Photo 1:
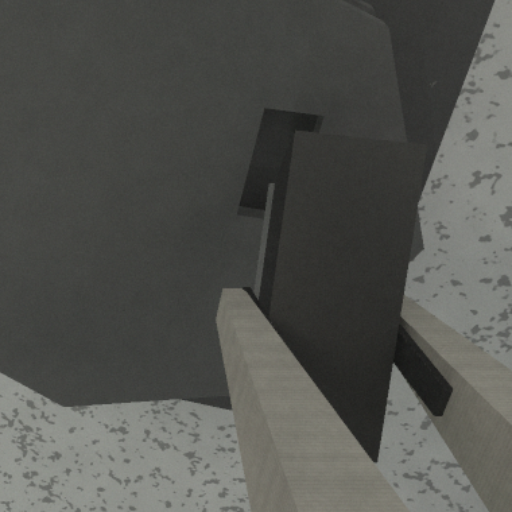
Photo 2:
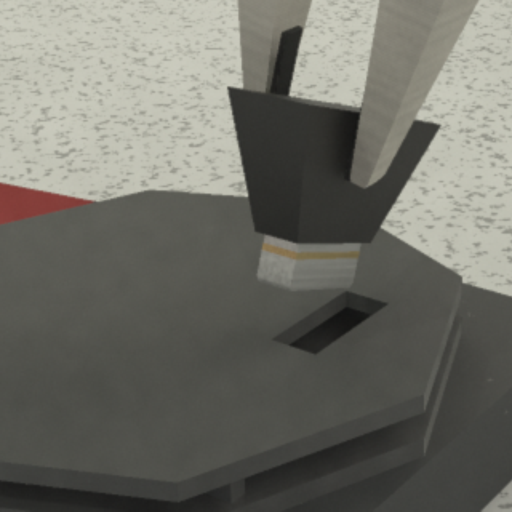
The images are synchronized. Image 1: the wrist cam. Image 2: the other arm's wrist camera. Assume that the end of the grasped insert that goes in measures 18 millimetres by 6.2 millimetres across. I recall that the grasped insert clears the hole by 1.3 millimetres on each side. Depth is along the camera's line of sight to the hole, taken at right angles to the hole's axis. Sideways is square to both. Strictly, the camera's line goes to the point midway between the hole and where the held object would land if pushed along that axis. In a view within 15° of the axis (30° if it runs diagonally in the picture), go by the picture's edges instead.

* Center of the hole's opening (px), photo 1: (278, 167)
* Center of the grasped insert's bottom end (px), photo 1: (281, 240)
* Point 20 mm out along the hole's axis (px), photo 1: (300, 237)
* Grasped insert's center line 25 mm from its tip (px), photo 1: (328, 289)
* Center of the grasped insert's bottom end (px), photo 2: (305, 284)
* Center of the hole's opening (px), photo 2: (331, 321)
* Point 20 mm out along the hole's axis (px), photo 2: (328, 206)
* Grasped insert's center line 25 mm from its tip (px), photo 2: (337, 126)
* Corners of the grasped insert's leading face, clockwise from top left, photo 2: (258, 281), (319, 278), (349, 287), (290, 291)
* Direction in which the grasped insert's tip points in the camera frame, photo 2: [-0.20, 0.98, 0.02]
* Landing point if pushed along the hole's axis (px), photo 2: (306, 341)
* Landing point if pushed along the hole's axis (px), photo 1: (272, 206)
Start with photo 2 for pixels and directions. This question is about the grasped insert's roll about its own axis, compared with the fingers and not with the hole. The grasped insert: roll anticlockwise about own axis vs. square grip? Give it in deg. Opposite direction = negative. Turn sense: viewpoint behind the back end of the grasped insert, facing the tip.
-5
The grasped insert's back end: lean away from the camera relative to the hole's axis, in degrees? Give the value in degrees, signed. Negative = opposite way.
17
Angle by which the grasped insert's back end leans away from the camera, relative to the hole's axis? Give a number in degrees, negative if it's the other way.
17
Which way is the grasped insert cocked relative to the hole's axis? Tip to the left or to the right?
Left
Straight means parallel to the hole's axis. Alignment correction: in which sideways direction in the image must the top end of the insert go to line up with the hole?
Left
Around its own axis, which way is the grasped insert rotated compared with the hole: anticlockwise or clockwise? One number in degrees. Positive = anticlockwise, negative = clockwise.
2
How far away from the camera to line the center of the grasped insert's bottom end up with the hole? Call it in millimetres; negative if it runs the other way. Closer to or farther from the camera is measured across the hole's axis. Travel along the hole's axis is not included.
6.5
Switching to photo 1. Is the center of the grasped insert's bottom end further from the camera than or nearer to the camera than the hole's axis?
Further
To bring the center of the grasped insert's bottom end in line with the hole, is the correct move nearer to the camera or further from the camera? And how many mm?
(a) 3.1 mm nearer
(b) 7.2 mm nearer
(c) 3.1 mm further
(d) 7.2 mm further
b
